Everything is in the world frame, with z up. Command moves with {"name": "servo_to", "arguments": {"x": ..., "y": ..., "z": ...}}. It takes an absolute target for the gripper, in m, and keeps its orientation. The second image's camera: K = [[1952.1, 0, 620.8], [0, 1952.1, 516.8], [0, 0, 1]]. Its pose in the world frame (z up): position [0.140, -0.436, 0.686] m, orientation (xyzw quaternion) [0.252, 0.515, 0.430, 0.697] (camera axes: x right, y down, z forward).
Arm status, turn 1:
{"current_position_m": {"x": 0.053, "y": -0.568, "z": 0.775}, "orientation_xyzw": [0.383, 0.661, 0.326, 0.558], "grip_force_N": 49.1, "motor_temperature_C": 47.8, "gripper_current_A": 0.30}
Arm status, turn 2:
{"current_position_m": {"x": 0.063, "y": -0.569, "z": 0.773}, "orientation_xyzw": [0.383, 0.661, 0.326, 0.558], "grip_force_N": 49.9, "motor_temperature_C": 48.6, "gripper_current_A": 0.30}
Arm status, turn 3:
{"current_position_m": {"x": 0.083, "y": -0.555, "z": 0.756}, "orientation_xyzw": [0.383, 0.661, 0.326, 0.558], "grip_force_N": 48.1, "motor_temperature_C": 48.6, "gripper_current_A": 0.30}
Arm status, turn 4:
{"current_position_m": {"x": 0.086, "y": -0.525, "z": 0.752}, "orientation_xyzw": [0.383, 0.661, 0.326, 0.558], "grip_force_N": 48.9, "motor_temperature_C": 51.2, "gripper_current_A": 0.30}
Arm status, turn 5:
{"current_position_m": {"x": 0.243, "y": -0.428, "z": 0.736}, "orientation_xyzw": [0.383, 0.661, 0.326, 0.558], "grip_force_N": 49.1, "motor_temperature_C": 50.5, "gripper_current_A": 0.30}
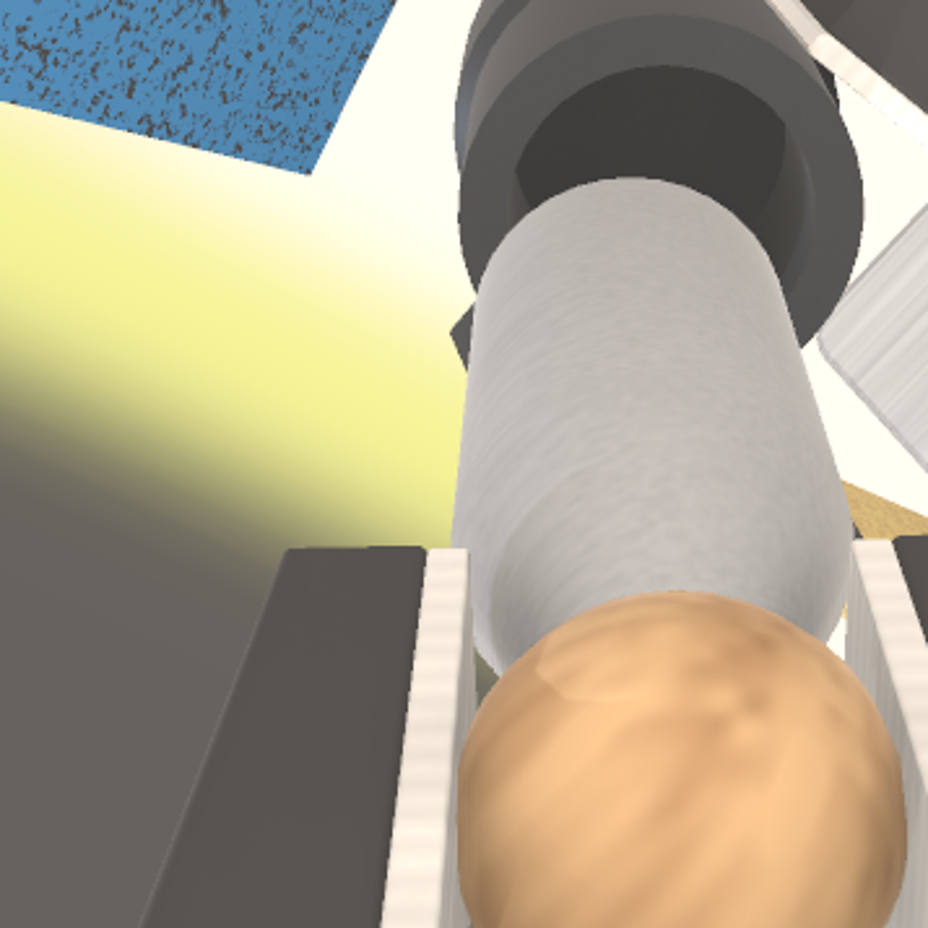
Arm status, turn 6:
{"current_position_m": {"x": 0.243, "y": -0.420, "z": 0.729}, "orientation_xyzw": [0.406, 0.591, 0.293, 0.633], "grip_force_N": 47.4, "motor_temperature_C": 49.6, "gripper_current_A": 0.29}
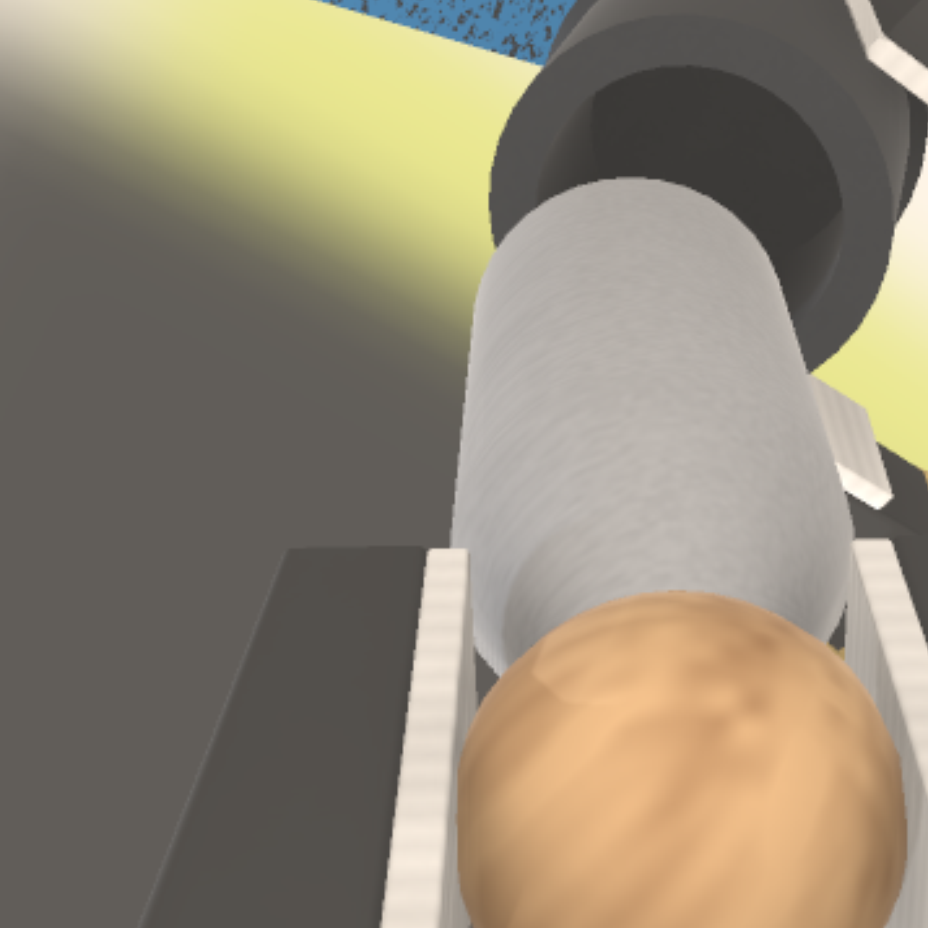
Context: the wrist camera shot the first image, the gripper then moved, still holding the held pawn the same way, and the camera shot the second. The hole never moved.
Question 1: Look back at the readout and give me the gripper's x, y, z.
{"x": 0.243, "y": -0.420, "z": 0.729}
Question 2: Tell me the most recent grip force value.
47.4 N
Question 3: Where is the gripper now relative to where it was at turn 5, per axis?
{"x": 0.000, "y": 0.008, "z": -0.007}
